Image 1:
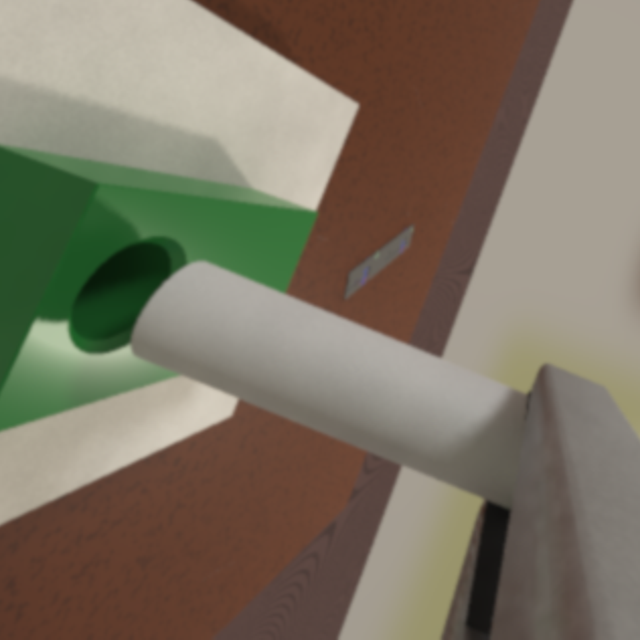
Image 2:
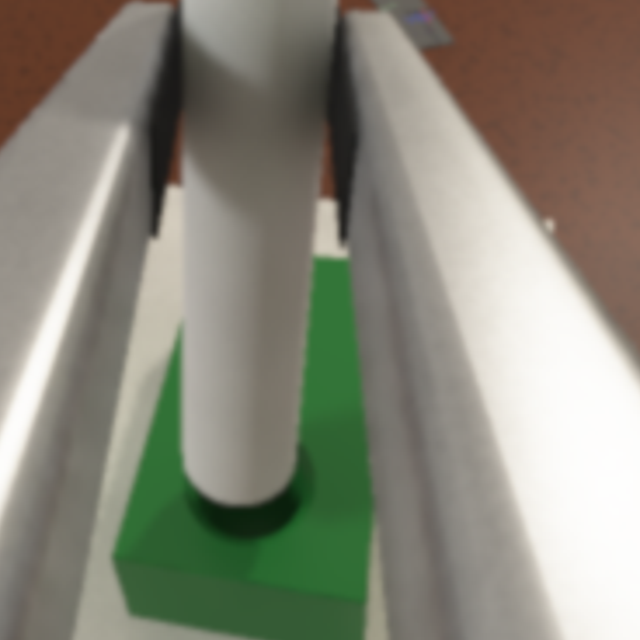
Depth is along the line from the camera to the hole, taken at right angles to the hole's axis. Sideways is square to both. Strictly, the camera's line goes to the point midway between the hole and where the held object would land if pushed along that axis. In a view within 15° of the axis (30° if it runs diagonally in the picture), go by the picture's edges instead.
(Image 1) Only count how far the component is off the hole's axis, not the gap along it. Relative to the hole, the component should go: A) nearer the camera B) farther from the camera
B

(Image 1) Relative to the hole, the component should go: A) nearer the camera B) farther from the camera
B

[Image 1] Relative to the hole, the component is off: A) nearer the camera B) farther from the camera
A

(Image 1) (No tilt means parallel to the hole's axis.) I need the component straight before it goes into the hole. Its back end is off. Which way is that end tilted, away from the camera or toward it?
Away from the camera.
